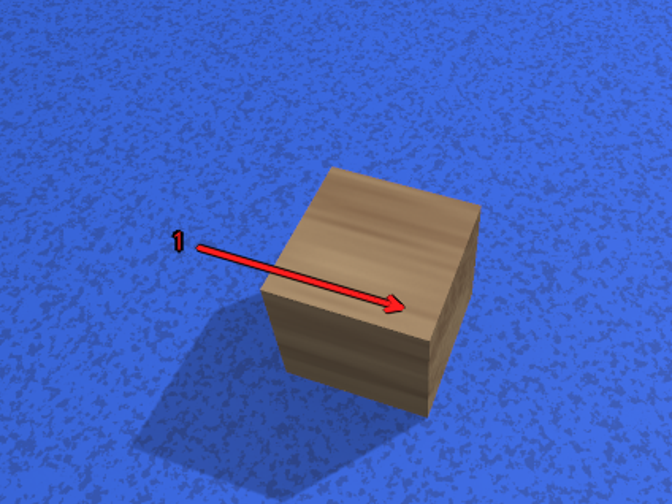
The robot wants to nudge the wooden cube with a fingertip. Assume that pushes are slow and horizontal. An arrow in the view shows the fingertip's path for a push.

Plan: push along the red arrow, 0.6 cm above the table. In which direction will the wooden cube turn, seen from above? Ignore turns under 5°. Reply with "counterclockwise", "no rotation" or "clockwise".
clockwise
